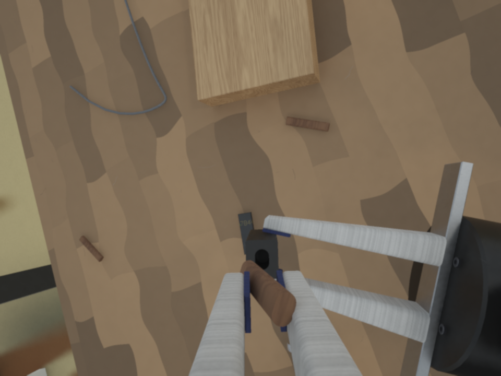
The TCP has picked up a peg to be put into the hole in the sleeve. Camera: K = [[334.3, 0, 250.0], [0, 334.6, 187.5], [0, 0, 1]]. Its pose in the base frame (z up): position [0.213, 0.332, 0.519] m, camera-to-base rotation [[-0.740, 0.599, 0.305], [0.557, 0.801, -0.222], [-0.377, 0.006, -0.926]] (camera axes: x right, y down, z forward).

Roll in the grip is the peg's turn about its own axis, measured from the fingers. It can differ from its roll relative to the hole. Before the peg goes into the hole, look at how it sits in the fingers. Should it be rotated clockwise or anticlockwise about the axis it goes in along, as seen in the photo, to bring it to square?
It should be rotated anticlockwise.
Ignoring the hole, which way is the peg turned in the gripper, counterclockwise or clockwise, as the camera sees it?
It's turned clockwise in the gripper.
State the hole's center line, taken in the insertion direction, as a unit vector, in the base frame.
[0.27, -0.19, -0.94]
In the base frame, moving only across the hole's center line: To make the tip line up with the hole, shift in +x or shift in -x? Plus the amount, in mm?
2.9 mm -x
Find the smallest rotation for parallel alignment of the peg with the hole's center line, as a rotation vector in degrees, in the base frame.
[8, 13, 0]
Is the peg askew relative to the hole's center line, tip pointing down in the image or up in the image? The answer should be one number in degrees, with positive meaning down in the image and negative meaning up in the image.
1
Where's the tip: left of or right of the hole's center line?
left
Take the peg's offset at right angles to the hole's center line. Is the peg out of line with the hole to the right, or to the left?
left
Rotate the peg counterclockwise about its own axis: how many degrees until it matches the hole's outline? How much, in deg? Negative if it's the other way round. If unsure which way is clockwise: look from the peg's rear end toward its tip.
19
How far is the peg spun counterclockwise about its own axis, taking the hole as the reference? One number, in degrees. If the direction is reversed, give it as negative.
-19
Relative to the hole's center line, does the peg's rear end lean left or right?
right
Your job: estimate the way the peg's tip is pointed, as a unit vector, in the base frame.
[0.47, -0.32, -0.82]
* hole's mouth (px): (262, 259)
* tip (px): (247, 271)
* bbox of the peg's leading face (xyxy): [239, 260, 255, 283]
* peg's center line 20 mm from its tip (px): (260, 284)
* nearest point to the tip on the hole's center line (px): (260, 276)
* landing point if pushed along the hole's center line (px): (251, 255)
